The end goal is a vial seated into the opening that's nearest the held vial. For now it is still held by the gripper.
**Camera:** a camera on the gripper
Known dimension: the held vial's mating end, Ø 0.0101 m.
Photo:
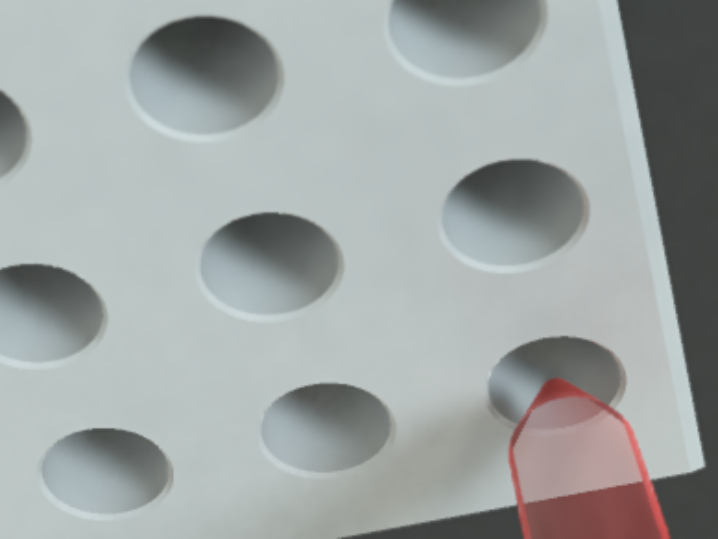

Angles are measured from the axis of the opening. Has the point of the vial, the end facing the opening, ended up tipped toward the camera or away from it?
Away from it
